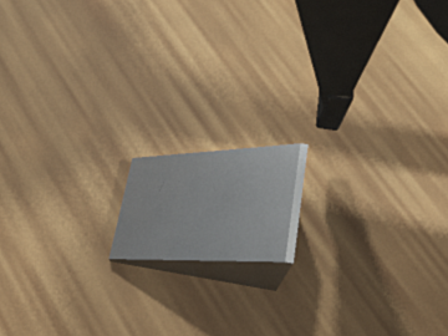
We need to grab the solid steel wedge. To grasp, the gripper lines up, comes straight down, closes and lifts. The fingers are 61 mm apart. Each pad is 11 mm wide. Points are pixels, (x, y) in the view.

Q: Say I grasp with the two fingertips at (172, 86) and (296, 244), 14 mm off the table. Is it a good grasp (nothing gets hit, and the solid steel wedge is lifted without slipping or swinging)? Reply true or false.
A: false
